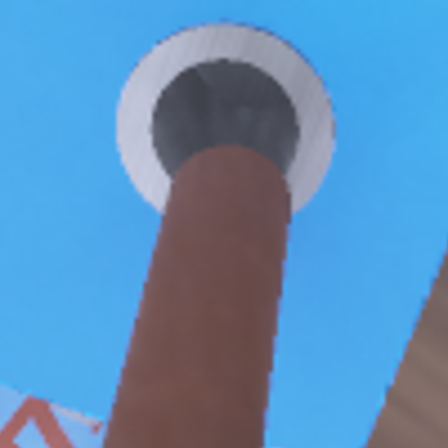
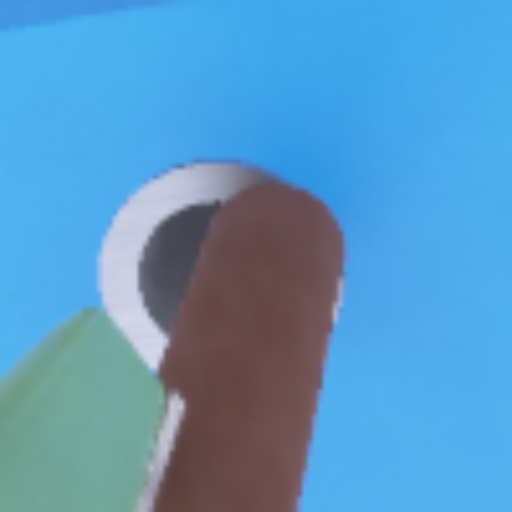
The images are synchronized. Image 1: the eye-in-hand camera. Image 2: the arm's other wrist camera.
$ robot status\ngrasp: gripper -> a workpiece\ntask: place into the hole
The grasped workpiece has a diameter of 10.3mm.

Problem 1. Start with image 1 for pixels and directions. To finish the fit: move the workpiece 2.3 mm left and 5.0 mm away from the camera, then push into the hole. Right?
No. That move goes the wrong way. Swing the workpiece's tail end 2° left, pivoting on its tip. Move the workpiece 2.3 mm left and 5.0 mm towards the camera. Then slide it straight in.

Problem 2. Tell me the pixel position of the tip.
(229, 204)

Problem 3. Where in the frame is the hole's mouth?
(225, 131)

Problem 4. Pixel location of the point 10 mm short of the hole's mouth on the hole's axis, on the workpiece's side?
(212, 166)

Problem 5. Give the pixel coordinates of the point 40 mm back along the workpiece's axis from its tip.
(191, 405)

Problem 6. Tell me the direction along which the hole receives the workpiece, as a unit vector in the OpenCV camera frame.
[0.04, -0.33, 0.94]

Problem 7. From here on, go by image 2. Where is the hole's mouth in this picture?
(220, 279)

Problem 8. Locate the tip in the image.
(275, 250)

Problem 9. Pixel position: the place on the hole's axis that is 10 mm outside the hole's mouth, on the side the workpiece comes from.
(204, 328)

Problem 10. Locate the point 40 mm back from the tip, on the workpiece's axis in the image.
(221, 448)

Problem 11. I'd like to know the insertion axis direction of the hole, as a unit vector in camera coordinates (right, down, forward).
[0.04, -0.34, 0.94]

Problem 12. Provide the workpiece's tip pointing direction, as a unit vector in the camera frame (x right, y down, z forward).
[0.03, -0.30, 0.95]

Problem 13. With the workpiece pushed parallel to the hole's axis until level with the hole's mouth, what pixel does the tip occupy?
(278, 238)

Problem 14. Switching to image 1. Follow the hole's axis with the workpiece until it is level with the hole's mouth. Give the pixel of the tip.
(232, 194)

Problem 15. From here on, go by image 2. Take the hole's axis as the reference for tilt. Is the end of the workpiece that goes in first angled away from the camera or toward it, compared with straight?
away

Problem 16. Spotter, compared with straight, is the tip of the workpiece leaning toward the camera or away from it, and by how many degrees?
Away from the camera, 3°

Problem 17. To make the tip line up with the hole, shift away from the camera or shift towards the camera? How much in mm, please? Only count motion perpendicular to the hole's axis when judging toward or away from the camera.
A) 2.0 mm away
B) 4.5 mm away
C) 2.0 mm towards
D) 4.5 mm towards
B

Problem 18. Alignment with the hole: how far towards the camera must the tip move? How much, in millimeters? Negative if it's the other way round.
-4.5
